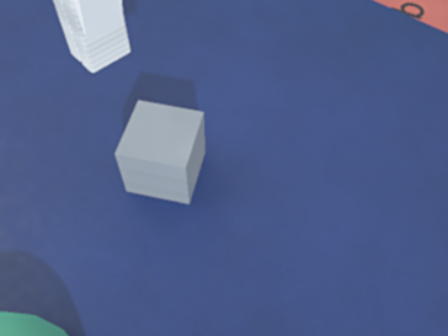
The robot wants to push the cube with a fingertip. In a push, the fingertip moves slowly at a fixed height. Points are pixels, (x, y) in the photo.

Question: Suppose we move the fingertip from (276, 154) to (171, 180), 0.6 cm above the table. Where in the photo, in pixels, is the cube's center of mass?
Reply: (164, 152)

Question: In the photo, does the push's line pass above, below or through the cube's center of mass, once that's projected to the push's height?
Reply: Below it

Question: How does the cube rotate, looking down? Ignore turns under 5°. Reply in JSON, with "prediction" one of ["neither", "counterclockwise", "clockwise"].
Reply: {"prediction": "clockwise"}
